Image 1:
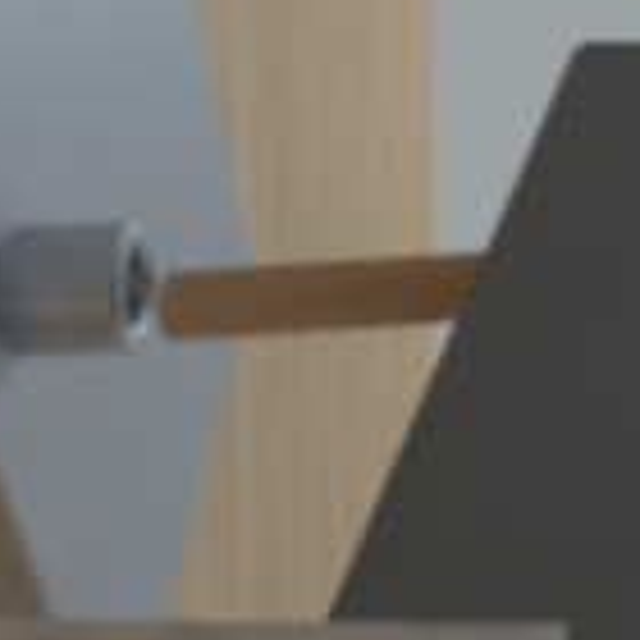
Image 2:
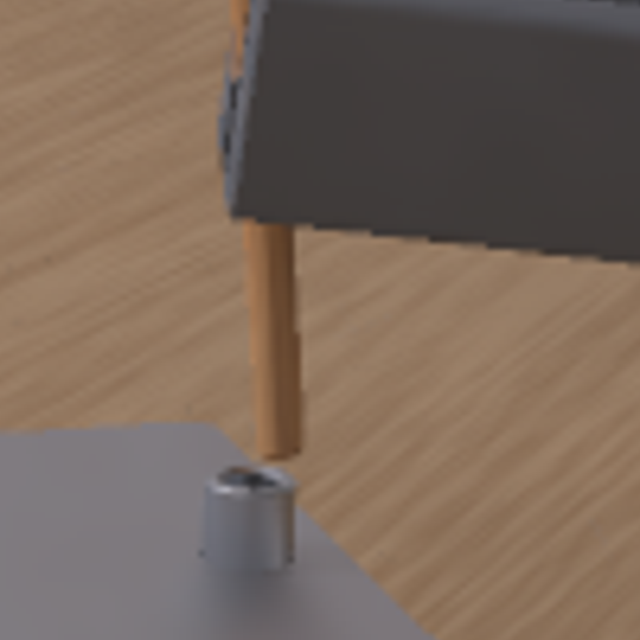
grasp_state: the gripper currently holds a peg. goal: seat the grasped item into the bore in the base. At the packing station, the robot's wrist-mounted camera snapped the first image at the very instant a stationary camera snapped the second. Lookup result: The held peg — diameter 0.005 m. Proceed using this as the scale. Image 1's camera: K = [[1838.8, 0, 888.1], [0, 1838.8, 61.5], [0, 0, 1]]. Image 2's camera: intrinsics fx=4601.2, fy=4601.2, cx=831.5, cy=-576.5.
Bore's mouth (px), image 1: [139, 287]
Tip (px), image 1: [160, 307]
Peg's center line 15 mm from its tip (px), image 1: [382, 292]
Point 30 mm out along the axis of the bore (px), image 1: [565, 278]
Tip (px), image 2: [281, 456]
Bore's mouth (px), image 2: [251, 477]
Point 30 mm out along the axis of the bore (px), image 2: [268, 186]
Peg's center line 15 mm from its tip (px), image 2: [273, 311]
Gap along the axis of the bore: 2.3 mm
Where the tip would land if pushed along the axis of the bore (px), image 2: [279, 477]
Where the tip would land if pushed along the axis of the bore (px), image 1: [127, 308]
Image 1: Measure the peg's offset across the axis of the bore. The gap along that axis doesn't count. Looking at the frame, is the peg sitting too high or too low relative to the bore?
Too low
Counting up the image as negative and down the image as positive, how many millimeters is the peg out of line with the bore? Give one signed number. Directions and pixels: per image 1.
+1.4 mm
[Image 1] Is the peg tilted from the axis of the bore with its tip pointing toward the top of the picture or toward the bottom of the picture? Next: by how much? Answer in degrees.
3 degrees down
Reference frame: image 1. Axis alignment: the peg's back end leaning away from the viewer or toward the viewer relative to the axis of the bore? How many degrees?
6 degrees away
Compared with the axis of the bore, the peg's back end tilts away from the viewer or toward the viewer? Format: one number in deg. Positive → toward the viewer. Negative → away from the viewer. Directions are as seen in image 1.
-6
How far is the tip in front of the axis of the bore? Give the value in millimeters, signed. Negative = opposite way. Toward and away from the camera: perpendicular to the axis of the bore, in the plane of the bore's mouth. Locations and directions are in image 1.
2.5
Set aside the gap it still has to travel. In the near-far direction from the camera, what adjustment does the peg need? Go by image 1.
Move it farther from the camera.
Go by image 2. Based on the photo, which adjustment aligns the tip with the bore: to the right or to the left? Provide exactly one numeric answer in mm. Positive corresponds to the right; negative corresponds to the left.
-2.9
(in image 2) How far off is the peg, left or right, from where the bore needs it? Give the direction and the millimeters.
2.9 mm right
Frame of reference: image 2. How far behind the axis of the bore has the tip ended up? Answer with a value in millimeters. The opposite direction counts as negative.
0.2
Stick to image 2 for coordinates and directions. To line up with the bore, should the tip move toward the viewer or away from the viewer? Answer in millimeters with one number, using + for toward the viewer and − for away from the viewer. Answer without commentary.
0.2
